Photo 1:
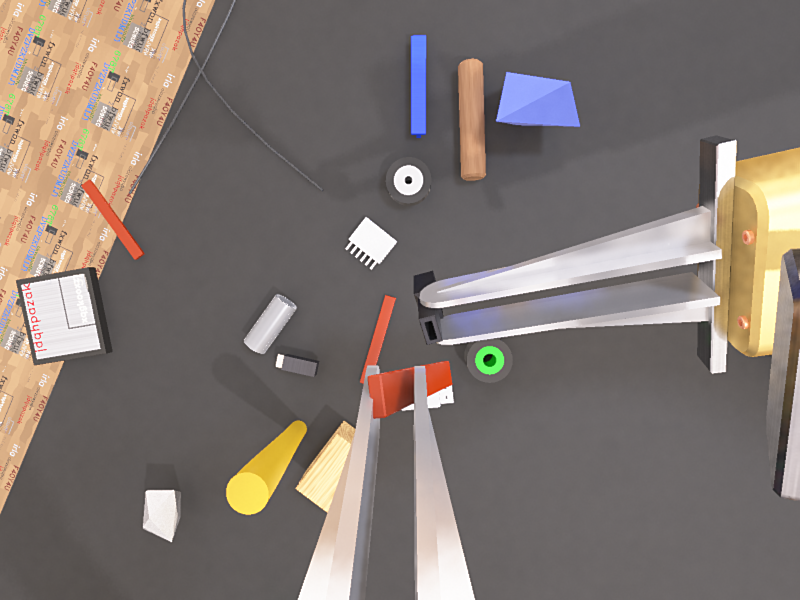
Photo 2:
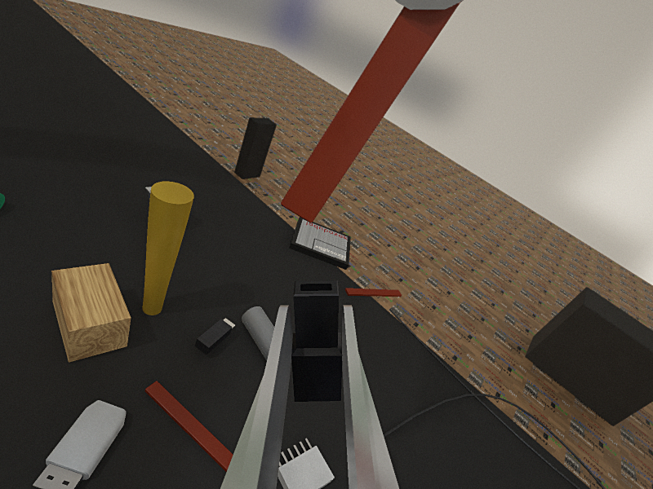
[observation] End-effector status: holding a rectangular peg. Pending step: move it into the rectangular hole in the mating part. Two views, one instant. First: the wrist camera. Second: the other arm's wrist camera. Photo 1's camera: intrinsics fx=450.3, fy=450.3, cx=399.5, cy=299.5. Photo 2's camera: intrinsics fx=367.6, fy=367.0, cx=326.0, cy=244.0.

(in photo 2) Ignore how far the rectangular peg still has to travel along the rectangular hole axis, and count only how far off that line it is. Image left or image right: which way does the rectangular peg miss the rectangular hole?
Image left
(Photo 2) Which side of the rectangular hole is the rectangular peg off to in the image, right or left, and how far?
Left, 4.8 mm
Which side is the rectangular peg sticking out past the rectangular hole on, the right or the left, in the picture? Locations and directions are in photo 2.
left
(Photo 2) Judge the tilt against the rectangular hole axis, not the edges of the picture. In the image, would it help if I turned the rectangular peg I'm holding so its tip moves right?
Yes
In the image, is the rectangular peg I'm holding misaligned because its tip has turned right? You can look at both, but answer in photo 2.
No
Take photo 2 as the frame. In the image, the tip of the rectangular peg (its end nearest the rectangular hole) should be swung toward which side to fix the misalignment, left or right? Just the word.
right
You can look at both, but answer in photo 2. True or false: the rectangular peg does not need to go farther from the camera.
False
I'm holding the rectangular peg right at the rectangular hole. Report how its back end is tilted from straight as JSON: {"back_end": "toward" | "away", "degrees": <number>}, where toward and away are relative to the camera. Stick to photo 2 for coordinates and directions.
{"back_end": "away", "degrees": 7}
